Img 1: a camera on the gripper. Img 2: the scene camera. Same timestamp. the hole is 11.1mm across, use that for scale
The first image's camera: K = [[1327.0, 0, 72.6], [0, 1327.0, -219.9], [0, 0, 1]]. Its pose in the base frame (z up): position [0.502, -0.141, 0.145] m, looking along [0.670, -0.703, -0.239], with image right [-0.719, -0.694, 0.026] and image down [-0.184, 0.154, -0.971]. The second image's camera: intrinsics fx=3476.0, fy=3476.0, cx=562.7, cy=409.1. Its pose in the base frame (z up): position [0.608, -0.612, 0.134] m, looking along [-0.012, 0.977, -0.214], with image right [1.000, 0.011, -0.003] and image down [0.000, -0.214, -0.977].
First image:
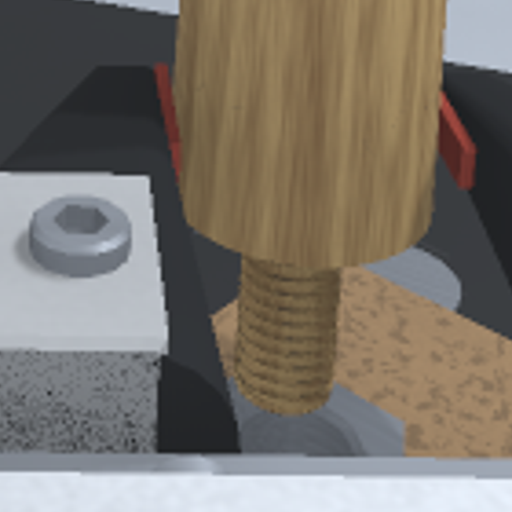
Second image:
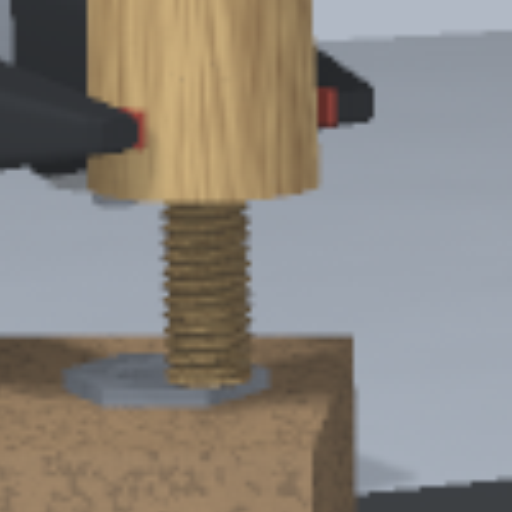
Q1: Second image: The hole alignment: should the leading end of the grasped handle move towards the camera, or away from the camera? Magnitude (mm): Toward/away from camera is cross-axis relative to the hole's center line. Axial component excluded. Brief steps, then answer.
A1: The second image: tip at (209, 379), hole at (165, 369)
The first image: tip at (282, 383), hole at (294, 443)
Let g be the gap along the axis, d the offset away from the second image's camera, and s the offset to the right in the second image
s ≈ 4.8 mm
In the second image it looks -1.2 mm out along the axis: 0.98 g + 0.2 d = -1.2
In the first image it looks 5.1 mm out along the axis: 0.77 g - 0.58 d + 0.27 s = 5.1
Solving: g = 0.1 mm, d = -6.4 mm
So: Away, 6.4 mm

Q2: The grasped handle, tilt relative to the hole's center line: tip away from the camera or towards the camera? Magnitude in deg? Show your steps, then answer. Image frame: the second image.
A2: If it were straight, the grasped handle would be seen about 78° from end-on
It's seen about 78° from end-on
Its tail end leans 78 - 78 = 0°
So: 0°

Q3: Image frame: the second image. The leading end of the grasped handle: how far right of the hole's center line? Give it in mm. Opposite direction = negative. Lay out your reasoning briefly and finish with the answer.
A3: Tip at (209, 379), hole at (165, 369)
Gap along the axis ≈ 0.1 mm
Pushed straight in, it lands at (209, 380)
Its miss has a component of 43.4 px right
Scale that way ≈ 9.08 px/mm
Offset = 43.4 / 9.08 = 4.8 mm
So: 4.8
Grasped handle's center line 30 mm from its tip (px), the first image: (302, 109)
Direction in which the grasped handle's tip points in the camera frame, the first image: [-0.03, 0.97, 0.24]
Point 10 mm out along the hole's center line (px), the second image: (163, 281)
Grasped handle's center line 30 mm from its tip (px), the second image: (202, 107)
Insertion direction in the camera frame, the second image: [0.00, 0.98, 0.21]
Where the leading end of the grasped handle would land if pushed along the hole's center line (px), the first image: (282, 384)
